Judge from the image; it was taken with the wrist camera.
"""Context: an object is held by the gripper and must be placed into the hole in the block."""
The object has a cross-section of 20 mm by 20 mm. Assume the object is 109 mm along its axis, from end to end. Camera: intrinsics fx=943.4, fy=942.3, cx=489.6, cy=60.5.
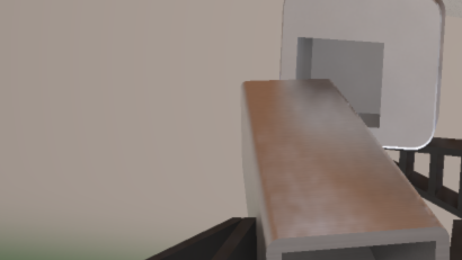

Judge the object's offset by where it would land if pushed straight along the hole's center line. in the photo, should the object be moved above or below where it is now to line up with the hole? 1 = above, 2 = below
1

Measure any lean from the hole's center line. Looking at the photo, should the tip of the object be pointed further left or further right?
It should be pointed further right.

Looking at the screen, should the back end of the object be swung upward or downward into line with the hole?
upward

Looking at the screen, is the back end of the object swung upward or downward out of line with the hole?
downward

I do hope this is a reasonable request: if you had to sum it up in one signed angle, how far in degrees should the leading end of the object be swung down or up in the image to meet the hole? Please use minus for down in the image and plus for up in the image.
-2°

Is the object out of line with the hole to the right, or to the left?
left

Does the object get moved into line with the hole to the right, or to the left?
right

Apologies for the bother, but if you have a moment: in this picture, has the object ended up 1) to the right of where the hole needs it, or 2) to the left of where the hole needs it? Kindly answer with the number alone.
2

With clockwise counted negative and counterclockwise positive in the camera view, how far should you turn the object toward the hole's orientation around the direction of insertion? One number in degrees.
-3°

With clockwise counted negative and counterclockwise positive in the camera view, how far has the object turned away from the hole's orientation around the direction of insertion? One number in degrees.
+3°

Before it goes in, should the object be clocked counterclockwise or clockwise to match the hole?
clockwise
